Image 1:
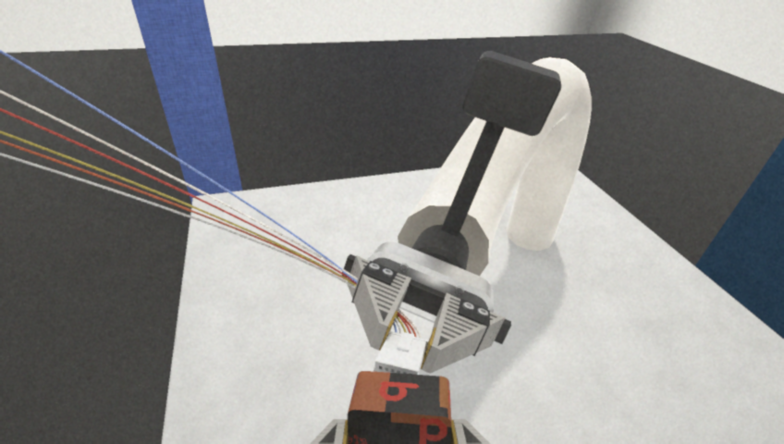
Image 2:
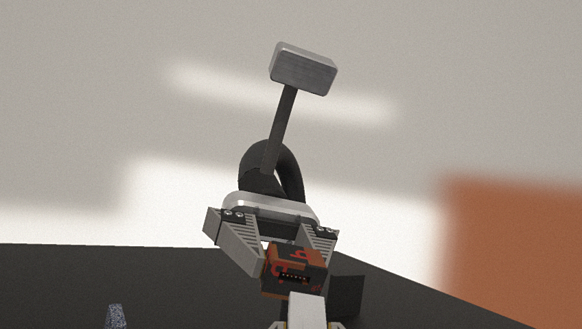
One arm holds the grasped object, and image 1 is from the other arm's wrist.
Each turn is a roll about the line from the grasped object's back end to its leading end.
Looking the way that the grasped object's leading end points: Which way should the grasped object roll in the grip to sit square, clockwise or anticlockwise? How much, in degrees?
anticlockwise, 12°
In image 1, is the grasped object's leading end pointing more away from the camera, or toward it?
toward
